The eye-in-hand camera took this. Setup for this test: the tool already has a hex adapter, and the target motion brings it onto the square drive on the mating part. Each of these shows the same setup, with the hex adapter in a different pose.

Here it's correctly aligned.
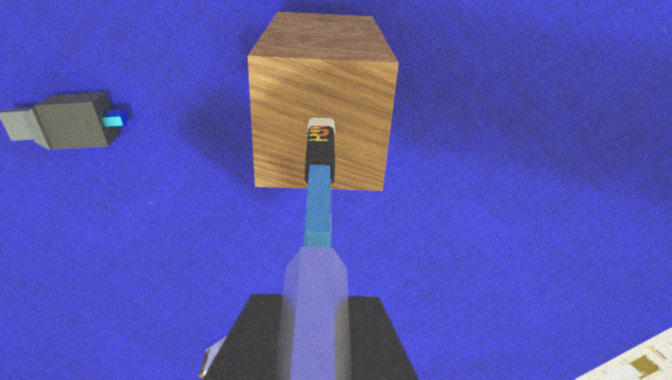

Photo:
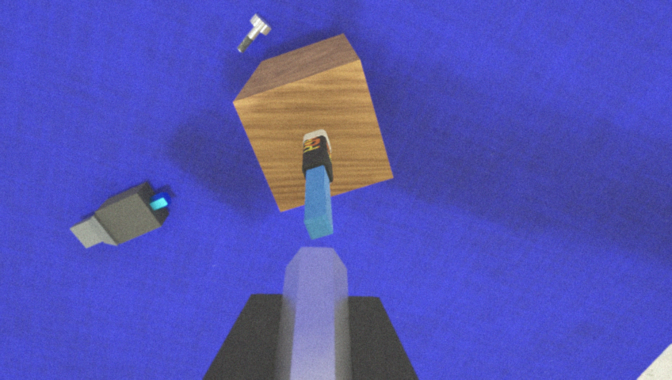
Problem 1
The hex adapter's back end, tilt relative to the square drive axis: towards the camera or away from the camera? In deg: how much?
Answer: Away, 5.2°

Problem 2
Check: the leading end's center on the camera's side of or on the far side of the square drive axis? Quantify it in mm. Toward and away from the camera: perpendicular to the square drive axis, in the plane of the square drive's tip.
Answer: Camera's side, 2.3 mm

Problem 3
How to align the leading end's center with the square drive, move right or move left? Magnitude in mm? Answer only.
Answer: Right, 0.7 mm
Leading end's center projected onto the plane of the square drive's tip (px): (316, 221)

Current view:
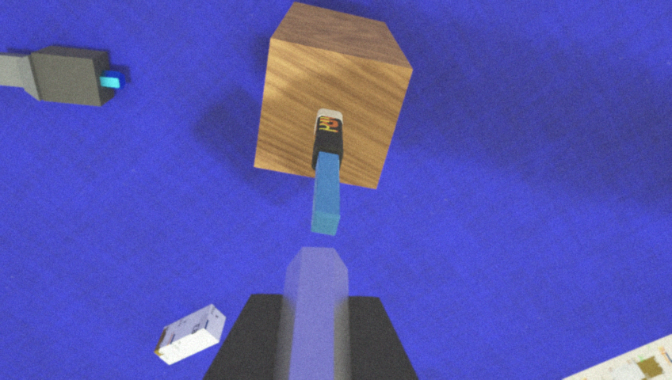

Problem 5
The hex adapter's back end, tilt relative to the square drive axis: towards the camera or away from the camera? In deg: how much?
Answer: 0.0°

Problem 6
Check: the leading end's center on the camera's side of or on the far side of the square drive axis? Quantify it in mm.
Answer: Far side, 1.2 mm

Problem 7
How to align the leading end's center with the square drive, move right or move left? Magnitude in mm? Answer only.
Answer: Right, 1.4 mm
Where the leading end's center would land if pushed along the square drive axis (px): (319, 229)

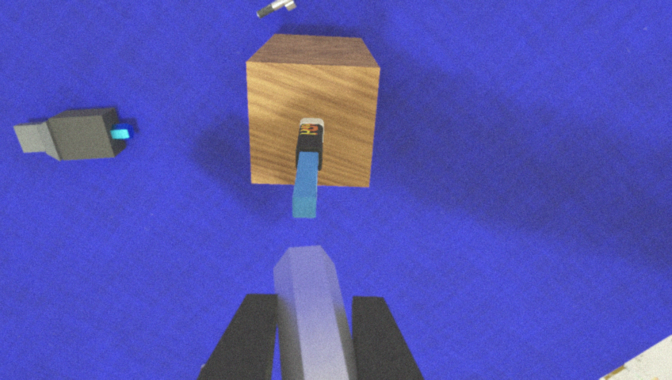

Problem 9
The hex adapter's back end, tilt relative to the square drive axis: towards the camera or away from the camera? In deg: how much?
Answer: Away, 8.6°

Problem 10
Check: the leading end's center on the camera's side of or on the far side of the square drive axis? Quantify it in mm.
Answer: Far side, 0.5 mm

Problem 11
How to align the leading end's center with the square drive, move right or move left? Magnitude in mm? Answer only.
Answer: Left, 1.2 mm
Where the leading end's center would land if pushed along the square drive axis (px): (308, 211)
